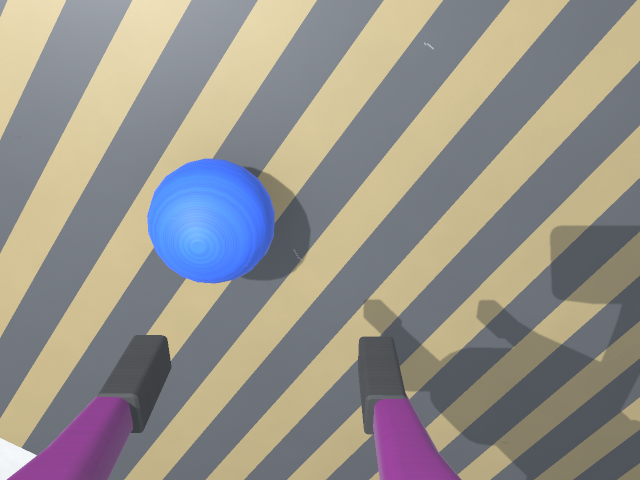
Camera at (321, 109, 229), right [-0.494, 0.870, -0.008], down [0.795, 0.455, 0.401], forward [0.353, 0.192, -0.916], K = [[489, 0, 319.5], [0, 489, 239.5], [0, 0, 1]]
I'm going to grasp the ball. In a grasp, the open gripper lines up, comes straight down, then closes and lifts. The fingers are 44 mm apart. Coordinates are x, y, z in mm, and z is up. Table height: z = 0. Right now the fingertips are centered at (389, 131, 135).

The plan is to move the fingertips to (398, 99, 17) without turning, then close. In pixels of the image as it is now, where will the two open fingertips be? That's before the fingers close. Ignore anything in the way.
(171, 175) and (269, 175)

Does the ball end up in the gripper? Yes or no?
No

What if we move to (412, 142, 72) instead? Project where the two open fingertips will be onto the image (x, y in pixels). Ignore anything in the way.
(222, 304) and (340, 304)

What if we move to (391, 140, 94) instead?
(230, 287) and (369, 288)

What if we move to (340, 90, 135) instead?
(63, 68) and (304, 68)

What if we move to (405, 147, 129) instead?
(205, 406) and (373, 407)

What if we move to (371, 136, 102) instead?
(241, 243) and (396, 244)

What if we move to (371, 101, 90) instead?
(141, 173) and (291, 173)
